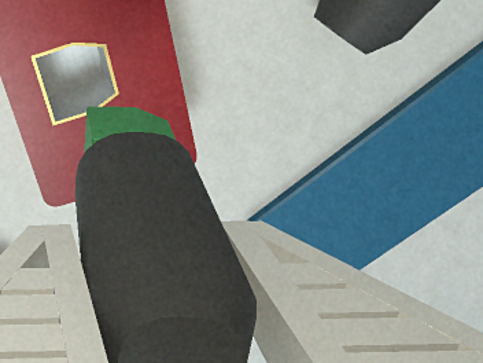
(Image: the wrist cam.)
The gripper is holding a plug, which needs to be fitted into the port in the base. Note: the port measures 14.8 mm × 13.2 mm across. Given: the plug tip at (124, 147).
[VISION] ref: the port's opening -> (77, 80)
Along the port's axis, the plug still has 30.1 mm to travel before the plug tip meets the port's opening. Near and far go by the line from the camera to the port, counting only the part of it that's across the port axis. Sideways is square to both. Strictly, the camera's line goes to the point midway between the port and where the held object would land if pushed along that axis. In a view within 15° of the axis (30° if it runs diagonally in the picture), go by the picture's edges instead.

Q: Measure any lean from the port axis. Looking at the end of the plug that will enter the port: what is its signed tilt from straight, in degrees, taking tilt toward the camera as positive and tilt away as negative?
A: -6°

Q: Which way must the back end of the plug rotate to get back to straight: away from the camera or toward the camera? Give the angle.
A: Away from the camera, 6°

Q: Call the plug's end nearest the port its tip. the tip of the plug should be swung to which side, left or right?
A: left

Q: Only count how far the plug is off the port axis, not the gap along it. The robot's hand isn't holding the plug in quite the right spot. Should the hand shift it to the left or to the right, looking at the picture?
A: It should shift it to the left.

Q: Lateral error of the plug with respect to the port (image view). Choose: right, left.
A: Right

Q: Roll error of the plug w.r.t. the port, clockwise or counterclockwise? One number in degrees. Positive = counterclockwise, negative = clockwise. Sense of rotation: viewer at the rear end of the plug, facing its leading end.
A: -18

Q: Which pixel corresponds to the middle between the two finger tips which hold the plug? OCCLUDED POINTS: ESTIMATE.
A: (142, 240)

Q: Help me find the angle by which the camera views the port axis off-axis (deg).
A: 25

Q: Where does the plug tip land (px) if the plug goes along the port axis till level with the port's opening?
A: (90, 74)

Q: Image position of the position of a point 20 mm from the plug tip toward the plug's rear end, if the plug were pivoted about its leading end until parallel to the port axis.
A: (156, 220)

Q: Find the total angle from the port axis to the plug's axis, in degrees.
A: 7
